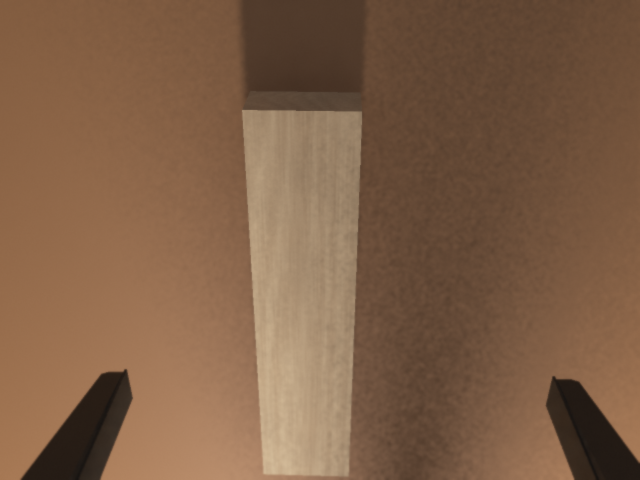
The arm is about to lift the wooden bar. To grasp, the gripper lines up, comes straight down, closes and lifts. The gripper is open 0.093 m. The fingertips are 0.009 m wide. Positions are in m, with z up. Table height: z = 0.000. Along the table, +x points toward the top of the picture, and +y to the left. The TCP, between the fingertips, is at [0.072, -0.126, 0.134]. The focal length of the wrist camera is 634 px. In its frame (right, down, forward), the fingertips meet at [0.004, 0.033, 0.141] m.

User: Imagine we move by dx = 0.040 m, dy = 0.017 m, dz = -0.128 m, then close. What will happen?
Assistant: The fingers miss it, and close on air.

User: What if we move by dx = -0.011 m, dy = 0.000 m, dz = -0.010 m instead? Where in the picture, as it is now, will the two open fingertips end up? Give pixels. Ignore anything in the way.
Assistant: [148, 390] and [529, 397]

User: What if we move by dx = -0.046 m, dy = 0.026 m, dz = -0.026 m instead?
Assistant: [91, 438] and [405, 444]

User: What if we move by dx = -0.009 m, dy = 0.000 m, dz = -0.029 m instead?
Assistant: [166, 336] and [512, 341]
